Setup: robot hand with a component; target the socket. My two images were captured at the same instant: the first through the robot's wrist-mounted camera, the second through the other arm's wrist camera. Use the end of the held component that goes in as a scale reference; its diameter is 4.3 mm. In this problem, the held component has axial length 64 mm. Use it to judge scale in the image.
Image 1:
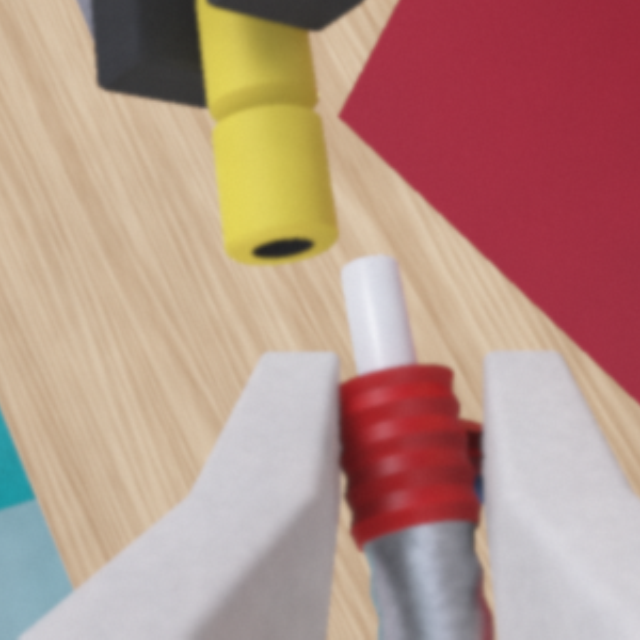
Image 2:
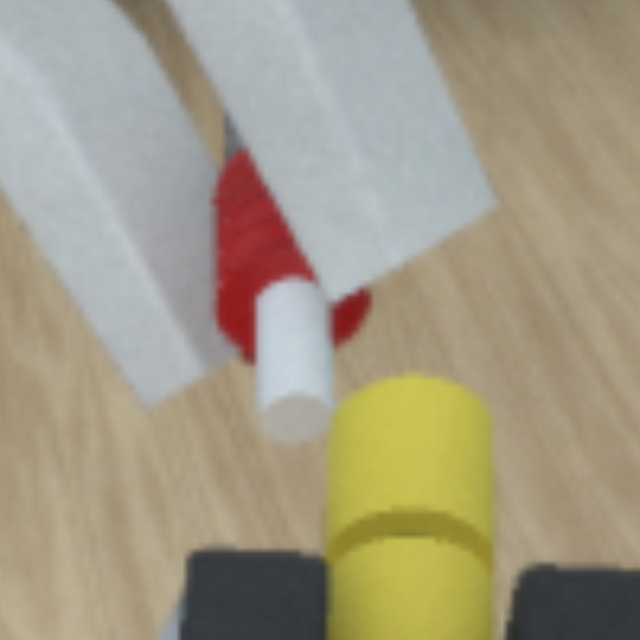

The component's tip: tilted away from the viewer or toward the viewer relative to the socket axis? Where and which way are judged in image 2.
away
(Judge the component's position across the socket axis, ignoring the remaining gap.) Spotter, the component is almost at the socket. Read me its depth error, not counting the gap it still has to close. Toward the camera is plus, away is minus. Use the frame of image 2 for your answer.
-2.5 mm
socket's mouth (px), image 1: [283, 248]
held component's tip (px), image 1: [369, 266]
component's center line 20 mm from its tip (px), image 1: [420, 546]
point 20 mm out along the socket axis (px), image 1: [319, 520]
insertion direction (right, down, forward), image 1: [-0.17, -0.88, 0.44]
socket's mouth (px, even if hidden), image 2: [410, 429]
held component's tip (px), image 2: [296, 419]
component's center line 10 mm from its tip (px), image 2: [291, 294]
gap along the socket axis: 3.3 mm
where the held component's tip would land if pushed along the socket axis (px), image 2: [294, 460]
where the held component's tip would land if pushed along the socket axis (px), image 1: [362, 224]
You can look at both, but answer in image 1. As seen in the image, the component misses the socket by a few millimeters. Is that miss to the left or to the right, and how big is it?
To the right, 6.2 mm
